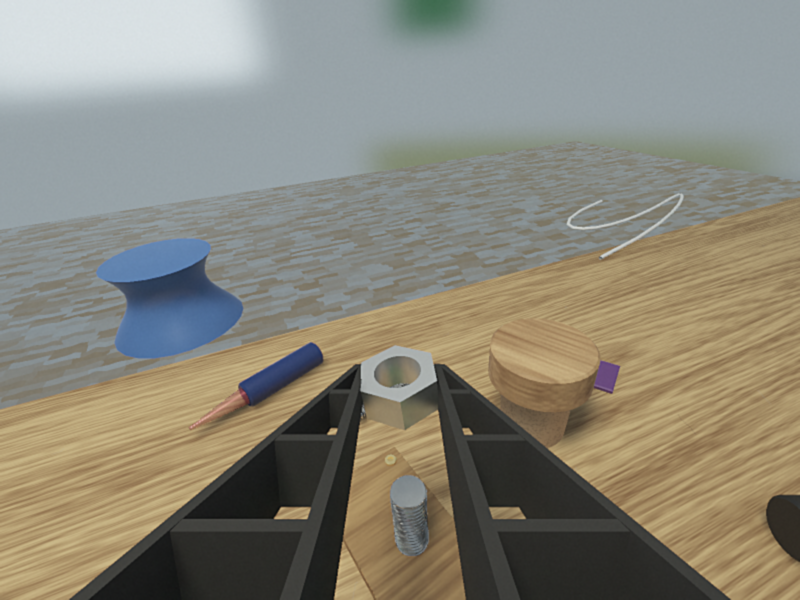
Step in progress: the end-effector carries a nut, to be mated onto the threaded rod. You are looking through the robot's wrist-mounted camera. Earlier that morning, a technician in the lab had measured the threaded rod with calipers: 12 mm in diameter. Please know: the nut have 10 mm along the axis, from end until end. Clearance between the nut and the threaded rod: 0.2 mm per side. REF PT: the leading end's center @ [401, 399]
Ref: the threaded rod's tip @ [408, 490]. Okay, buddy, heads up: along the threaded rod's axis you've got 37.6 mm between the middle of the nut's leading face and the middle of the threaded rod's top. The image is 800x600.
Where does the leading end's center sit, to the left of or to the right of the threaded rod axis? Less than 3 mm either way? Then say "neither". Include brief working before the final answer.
Leading end at [401, 399], threaded rod at [408, 490]
Gap along the axis ≈ 37.6 mm
Pushed straight on, it lands at [408, 484]
Its miss has a component of 0.8 px to the right
Scale that way ≈ 3.12 px/mm
Offset = 0.8 / 3.12 = 0.3 mm
Answer: neither
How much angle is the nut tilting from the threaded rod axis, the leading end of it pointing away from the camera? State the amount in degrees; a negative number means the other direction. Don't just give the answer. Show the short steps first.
If it were straight, the nut would be seen about 45° from end-on
It's seen about 45° from end-on
Its tail end leans 45 - 45 = 0°
Answer: 0
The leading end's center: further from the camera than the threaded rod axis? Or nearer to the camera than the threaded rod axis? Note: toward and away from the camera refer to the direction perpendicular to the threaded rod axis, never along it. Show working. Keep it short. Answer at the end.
Leading end at [401, 399], threaded rod at [408, 490]
Gap along the axis ≈ 37.6 mm
Pushed straight on, it lands at [408, 484]
Its miss has a component of 6.4 px further from the camera
Scale that way ≈ 2.86 px/mm
Offset = 6.4 / 2.86 = 2.2 mm
Answer: further
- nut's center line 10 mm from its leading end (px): [397, 371]
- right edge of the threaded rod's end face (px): [426, 489]
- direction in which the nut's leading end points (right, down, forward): [0.12, 0.85, 0.51]
